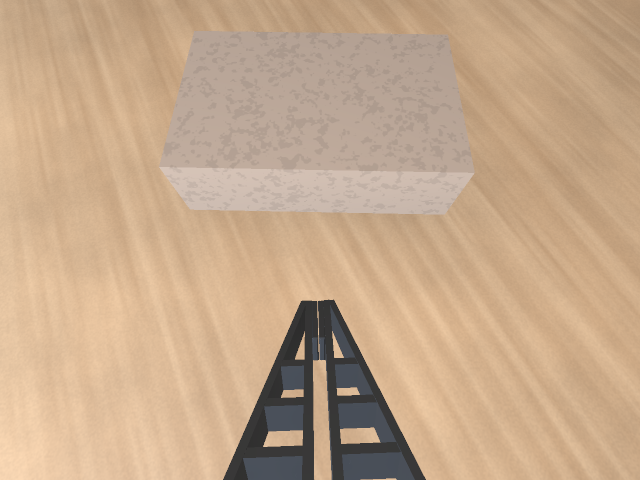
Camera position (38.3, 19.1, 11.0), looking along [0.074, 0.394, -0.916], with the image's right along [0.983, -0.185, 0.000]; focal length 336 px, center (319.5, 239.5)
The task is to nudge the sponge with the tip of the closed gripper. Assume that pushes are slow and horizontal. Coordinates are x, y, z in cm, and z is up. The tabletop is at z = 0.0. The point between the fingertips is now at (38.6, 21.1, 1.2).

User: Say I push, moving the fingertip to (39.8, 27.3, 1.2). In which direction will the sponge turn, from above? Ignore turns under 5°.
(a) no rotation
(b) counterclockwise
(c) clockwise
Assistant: a

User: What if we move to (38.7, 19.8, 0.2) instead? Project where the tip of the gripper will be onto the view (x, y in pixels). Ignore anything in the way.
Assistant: (329, 357)

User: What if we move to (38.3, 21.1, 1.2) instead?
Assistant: (310, 312)
